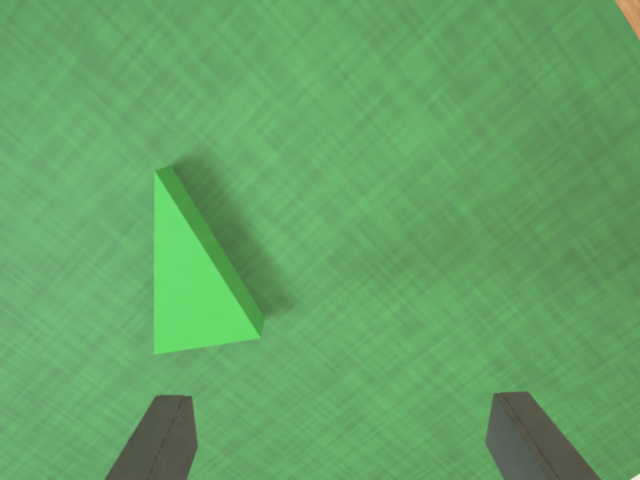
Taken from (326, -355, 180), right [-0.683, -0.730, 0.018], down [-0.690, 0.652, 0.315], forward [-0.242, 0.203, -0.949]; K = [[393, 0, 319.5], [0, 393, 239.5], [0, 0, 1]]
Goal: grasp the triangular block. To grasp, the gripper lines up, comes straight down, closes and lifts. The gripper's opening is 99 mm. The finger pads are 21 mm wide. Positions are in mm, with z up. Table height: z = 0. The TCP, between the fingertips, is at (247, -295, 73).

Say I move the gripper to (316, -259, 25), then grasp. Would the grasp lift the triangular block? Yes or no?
No

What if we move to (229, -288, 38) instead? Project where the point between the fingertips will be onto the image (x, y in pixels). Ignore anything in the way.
(352, 391)
